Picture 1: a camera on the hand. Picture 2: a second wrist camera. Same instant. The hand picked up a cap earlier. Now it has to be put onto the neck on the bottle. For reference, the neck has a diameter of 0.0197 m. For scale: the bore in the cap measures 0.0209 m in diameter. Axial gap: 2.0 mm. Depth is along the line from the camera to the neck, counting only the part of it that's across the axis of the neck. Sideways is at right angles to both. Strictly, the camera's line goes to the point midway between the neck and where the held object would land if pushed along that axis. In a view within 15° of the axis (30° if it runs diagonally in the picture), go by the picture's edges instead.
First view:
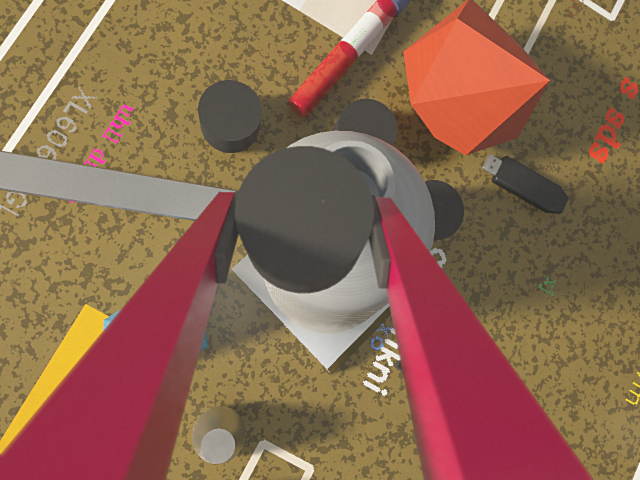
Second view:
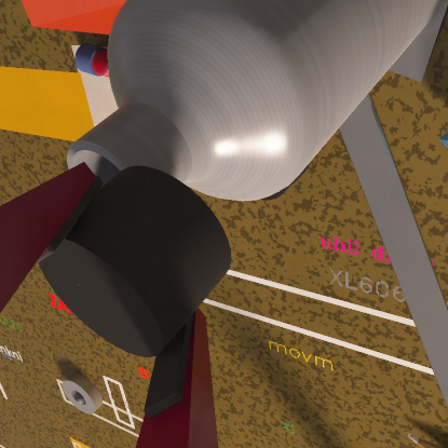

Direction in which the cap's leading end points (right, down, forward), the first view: [-0.04, 0.23, 0.97]
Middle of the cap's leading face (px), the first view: [303, 235]
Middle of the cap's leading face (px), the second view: [171, 225]
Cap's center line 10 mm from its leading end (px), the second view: [134, 262]
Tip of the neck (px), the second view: [104, 186]
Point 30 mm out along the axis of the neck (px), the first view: [368, 121]
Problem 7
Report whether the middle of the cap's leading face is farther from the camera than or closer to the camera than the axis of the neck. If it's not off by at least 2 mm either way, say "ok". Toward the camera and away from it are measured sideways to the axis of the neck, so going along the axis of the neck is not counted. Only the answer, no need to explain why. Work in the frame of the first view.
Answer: Closer
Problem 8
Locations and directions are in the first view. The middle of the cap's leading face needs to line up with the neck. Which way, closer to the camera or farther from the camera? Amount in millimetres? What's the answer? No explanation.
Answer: 15.3 mm farther
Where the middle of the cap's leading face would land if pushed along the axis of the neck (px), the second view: [178, 218]
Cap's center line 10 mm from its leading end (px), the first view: [304, 223]
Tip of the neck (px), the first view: [352, 179]
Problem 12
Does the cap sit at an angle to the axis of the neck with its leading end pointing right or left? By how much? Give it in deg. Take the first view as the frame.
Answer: 0°
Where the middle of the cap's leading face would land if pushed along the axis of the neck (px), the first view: [303, 237]
